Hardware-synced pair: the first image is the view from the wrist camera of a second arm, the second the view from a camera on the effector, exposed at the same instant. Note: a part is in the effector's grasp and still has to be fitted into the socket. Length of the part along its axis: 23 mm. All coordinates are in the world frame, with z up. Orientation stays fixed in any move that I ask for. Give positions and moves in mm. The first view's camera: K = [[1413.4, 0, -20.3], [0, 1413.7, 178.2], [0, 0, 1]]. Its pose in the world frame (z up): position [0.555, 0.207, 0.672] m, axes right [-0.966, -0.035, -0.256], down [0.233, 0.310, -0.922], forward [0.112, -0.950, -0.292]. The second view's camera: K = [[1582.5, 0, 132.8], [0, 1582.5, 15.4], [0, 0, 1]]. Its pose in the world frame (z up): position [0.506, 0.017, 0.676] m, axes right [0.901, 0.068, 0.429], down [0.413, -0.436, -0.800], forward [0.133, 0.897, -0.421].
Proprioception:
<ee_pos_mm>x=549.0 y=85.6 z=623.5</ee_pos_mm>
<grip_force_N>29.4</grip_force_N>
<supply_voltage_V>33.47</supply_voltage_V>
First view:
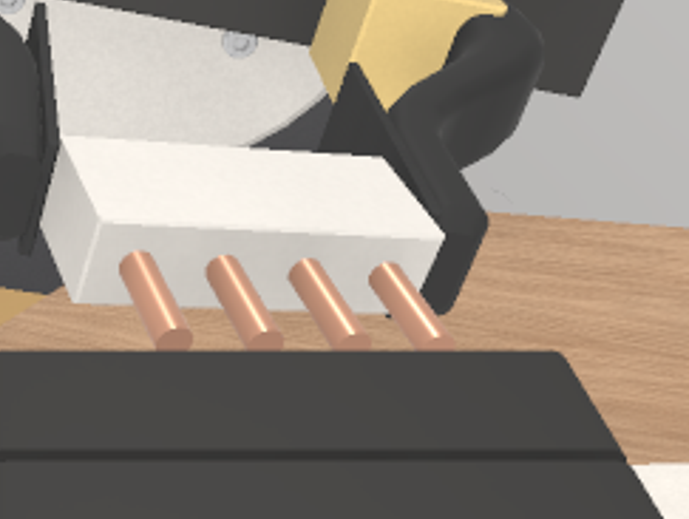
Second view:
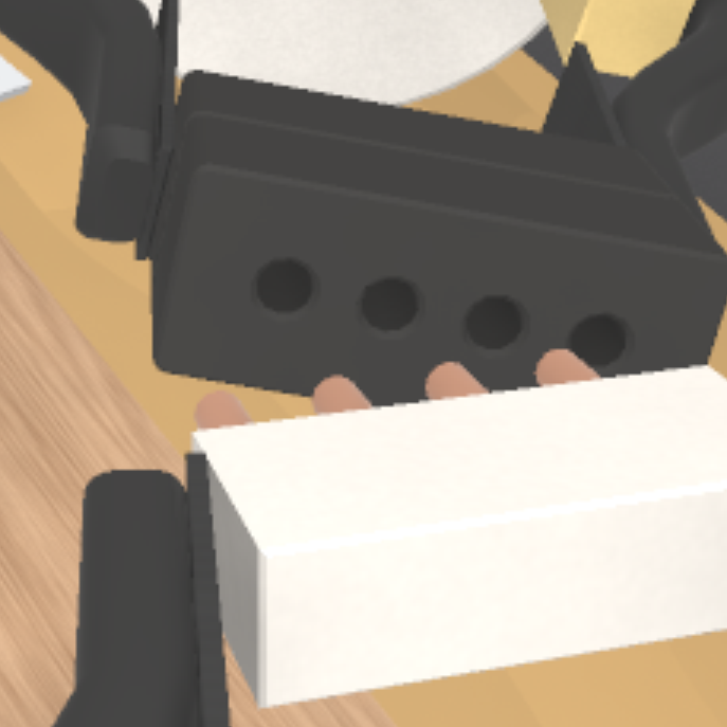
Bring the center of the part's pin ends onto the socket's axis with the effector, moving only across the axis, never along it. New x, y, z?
x=554.6 y=85.9 z=625.3
